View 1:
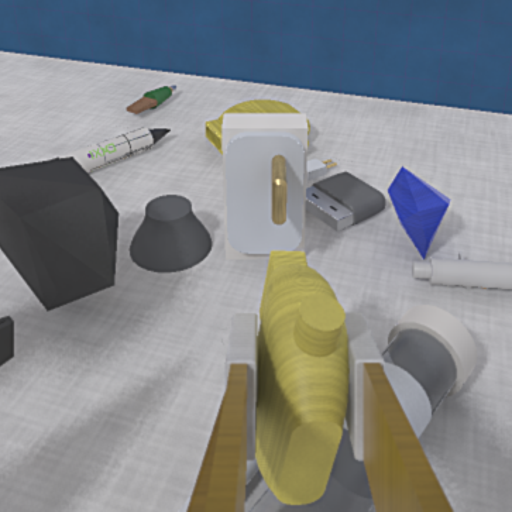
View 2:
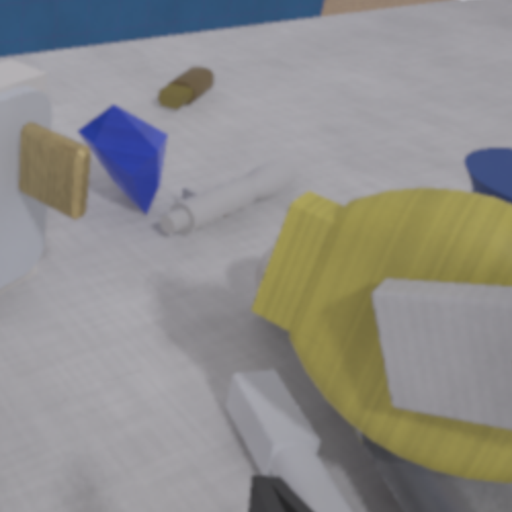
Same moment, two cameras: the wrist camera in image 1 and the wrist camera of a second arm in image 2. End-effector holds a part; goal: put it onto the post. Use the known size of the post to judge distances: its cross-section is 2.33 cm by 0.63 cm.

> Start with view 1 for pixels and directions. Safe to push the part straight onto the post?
No. Swing the part's rear end 5° to the left and 5° toward the viewer, pivoting on its leading end. Twist it 8° anticlockwise, as seen from its rear end. Shift the part 7.3 mm away from the viewer. Then slide it straight on.

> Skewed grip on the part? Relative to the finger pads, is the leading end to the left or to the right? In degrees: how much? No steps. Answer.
left, 5°

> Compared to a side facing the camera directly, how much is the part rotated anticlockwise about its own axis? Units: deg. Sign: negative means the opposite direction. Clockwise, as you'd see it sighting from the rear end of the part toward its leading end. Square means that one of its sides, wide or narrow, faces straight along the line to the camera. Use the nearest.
-15

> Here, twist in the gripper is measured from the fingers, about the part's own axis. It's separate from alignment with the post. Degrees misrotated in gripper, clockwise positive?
+8°
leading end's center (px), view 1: x=281, y=282
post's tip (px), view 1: x=279, y=204
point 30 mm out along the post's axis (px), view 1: x=280, y=248
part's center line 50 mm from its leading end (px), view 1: x=301, y=417
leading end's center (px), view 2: x=279, y=250
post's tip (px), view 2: x=85, y=185
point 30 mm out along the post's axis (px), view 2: x=173, y=228
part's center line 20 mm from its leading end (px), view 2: x=366, y=293
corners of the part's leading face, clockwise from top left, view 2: x=290, y=201, x=309, y=189, x=269, y=294, x=249, y=311
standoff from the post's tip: 58.3 mm
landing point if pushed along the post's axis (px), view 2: x=86, y=162
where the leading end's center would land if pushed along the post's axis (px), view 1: x=278, y=189
